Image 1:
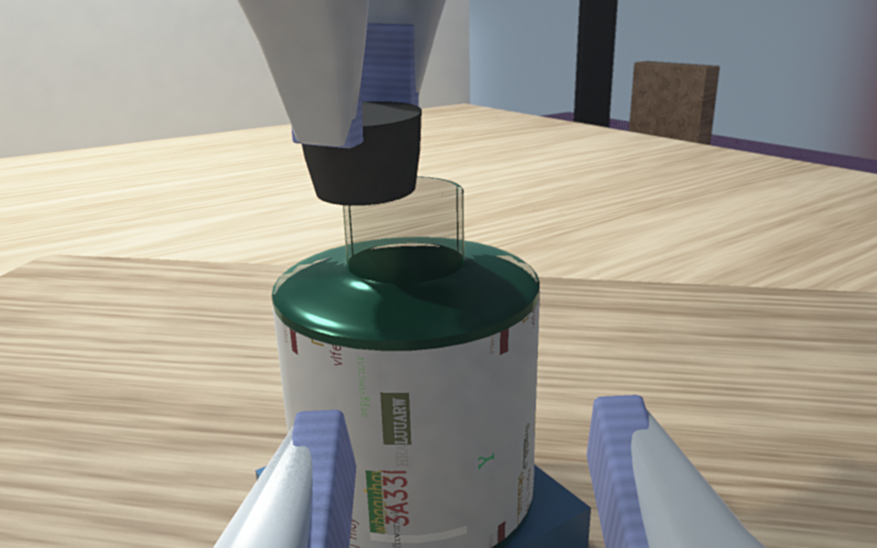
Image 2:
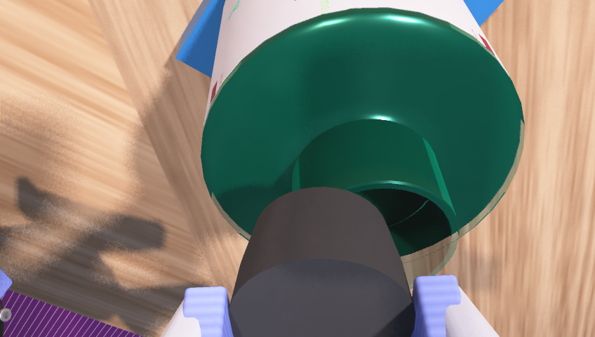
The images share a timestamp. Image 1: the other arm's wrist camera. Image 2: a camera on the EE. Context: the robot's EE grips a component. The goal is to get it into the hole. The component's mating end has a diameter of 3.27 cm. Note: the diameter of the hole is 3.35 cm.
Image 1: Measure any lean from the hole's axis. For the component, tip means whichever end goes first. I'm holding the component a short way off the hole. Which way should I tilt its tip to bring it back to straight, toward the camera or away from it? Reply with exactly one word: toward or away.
toward

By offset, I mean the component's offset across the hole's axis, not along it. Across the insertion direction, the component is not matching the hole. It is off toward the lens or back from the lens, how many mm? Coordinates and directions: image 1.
Toward the lens, 9.0 mm.

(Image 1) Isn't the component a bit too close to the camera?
Yes

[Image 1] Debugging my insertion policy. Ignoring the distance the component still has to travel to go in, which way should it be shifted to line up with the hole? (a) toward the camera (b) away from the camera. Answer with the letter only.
b

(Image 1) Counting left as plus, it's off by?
10.8 mm

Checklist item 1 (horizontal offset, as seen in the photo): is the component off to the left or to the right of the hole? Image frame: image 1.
Left
